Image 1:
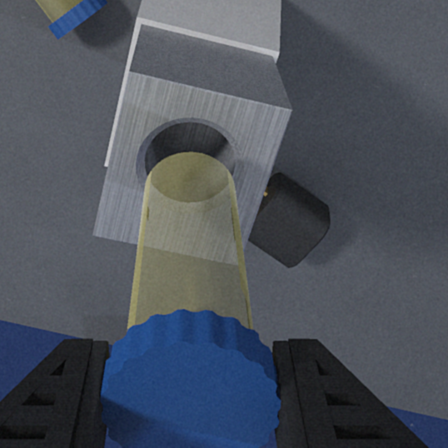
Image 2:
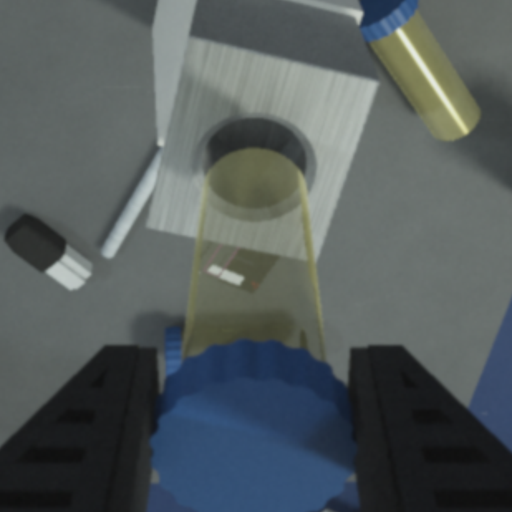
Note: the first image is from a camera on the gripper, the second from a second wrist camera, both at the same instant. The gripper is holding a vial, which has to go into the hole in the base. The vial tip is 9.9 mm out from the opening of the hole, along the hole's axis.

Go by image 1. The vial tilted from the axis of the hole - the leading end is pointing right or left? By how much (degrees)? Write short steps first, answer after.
Leading end at [189, 190]
50 mm back along its center line: [190, 352]
If it were straight, that would be at [189, 351]
The difference has a component of 0.9 px right
At about 6.52 px/mm, that's 0.9 / 6.52 = 0.1 mm
Its back end leans asin(0.1 / 50) = 0° that way
Answer: 0 degrees
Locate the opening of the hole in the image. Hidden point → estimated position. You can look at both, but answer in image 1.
[189, 167]
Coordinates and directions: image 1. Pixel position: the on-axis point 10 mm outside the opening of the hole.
[189, 188]
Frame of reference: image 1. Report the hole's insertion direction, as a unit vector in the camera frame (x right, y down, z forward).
[0.00, -0.44, 0.90]
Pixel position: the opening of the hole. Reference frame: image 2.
[254, 169]
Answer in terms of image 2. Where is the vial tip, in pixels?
[254, 192]
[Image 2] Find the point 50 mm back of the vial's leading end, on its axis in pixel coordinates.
[253, 386]
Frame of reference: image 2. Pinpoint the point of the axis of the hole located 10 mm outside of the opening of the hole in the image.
[254, 194]
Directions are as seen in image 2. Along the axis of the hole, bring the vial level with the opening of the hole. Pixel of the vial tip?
[254, 166]
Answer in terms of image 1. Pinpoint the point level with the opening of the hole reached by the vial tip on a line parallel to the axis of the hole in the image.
[189, 169]
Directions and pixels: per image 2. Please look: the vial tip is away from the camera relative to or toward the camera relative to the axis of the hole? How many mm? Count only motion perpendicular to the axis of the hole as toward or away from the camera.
toward, 0.6 mm
